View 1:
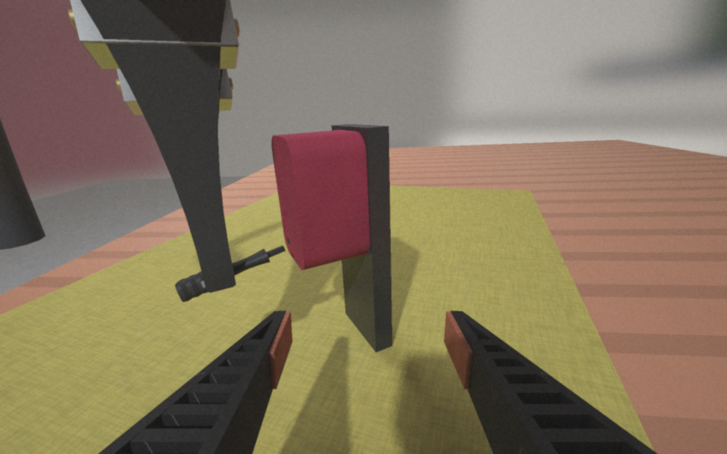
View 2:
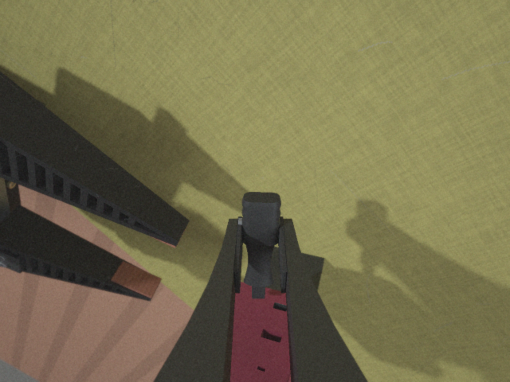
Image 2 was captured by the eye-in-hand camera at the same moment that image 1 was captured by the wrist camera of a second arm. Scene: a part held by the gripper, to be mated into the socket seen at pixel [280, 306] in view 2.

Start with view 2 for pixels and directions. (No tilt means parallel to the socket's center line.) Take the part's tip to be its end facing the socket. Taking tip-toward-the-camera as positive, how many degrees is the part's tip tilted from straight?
11 degrees
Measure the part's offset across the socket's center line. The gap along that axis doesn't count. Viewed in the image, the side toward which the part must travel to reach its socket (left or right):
Right
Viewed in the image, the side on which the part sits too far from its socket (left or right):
Left
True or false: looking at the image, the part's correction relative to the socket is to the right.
True
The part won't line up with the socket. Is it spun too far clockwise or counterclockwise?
It's spun 18° too far counterclockwise.
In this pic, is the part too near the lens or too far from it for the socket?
Too far
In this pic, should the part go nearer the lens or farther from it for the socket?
Nearer
